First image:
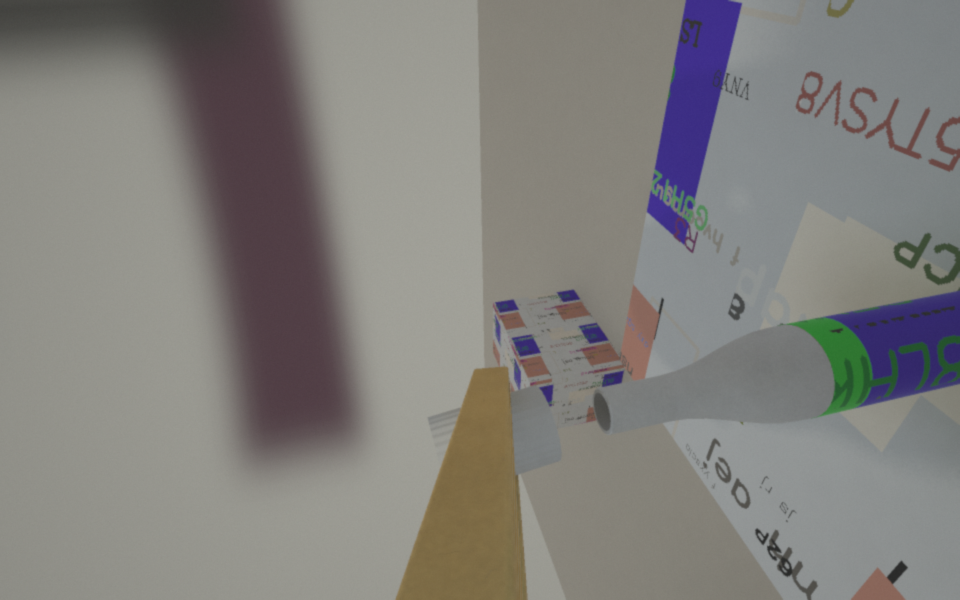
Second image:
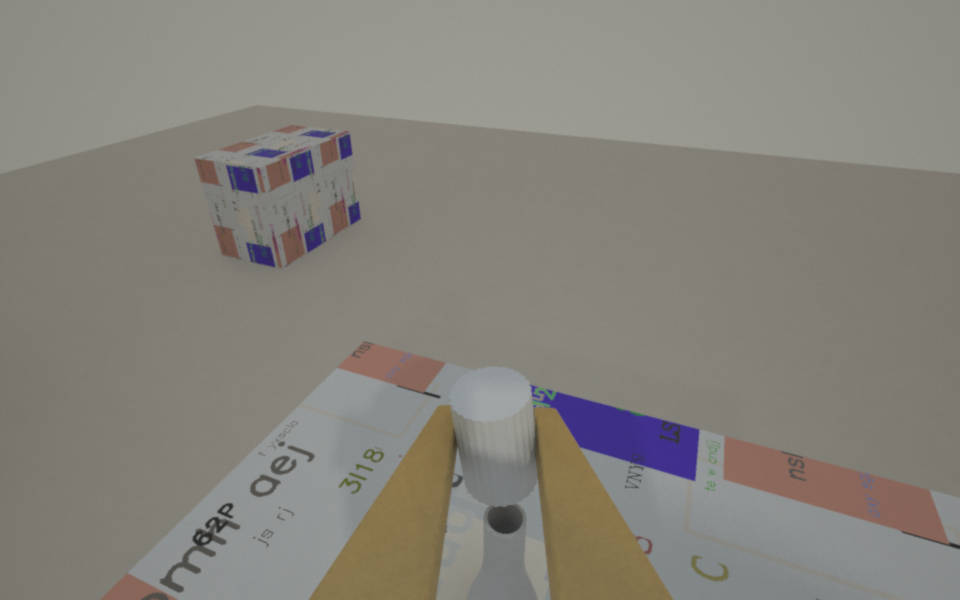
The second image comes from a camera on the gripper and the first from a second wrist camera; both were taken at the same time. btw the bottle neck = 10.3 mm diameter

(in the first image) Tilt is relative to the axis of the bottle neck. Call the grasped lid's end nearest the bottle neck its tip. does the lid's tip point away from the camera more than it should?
no
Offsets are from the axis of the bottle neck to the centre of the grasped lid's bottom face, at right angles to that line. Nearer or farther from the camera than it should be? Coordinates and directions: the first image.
farther
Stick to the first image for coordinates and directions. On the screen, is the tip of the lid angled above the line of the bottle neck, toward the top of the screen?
Yes
